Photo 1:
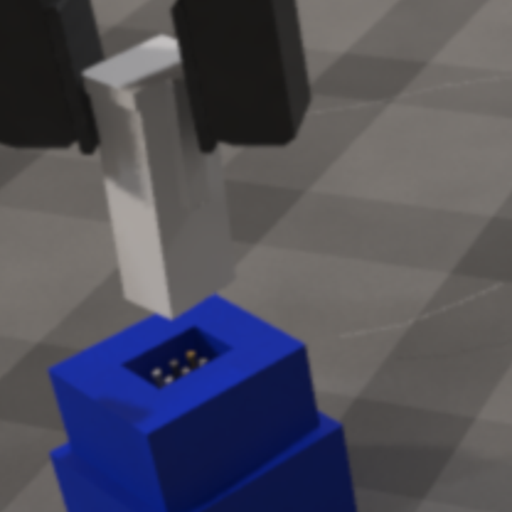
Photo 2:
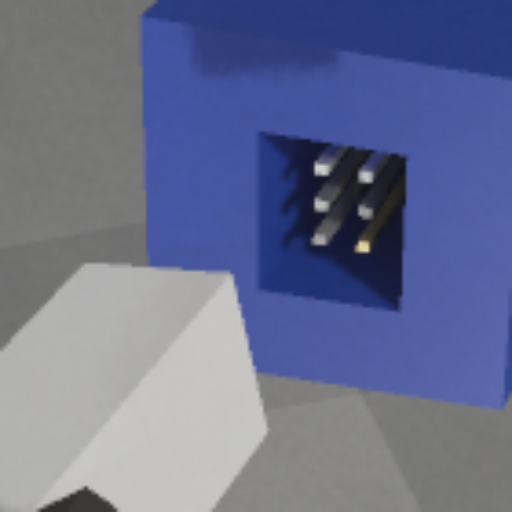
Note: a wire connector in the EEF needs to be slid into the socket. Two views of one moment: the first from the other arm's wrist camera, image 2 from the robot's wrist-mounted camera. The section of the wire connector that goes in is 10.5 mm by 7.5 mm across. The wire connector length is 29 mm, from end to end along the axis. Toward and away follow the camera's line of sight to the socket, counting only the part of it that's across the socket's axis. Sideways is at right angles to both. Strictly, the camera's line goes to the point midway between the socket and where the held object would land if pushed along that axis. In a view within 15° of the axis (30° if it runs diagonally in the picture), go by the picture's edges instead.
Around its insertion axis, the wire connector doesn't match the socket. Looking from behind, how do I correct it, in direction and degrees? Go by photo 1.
Clockwise by 9°
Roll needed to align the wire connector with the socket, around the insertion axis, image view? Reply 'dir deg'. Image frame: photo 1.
cw 9
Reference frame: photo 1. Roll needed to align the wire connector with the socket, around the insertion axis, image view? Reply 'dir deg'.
cw 9
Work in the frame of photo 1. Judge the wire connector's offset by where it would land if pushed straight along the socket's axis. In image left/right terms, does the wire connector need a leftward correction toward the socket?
Yes
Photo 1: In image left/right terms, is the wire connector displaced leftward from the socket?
No
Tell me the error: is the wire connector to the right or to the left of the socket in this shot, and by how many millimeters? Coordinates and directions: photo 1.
To the right, 2.2 millimeters
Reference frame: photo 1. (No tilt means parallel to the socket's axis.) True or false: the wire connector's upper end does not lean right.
false
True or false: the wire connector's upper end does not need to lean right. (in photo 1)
true
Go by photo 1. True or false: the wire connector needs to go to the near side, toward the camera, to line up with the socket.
False
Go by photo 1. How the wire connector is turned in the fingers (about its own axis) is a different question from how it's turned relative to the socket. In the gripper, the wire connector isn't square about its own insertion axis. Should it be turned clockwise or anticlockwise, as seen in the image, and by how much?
anticlockwise, 31°
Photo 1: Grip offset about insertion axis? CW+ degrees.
+31°
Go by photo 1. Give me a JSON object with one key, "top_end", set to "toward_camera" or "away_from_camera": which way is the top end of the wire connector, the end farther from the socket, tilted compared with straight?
{"top_end": "toward_camera"}
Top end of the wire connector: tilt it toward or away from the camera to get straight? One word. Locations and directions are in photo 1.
away
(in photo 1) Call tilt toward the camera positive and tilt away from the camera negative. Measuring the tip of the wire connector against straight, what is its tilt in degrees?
-2°
